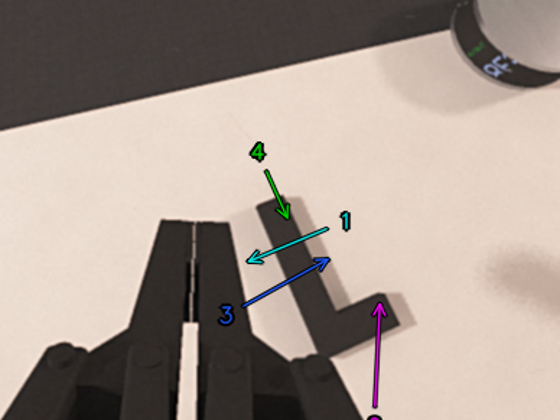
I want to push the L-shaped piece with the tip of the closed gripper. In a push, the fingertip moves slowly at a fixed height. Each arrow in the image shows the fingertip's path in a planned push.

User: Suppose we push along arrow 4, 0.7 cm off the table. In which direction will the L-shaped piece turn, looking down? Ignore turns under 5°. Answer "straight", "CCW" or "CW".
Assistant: straight
